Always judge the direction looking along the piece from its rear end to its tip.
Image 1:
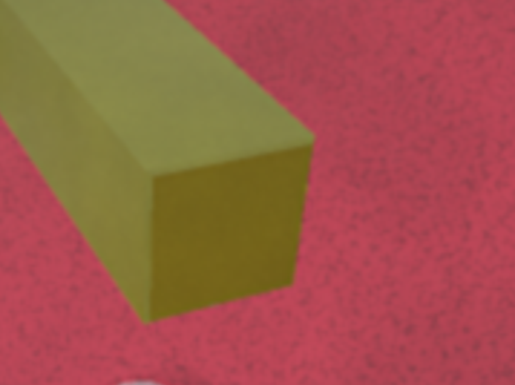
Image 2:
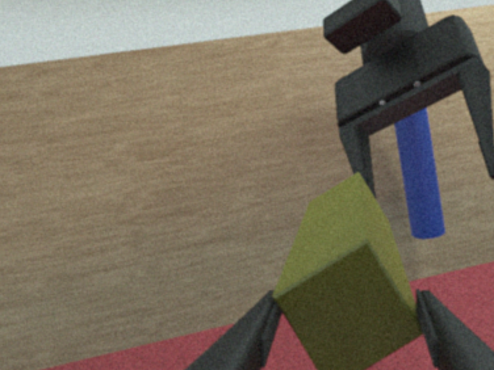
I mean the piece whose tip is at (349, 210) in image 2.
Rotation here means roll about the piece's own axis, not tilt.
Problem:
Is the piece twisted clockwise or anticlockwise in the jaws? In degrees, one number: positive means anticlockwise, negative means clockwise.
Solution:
+31.4
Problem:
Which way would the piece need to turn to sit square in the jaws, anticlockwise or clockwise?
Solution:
clockwise
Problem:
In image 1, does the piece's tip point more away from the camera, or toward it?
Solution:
toward
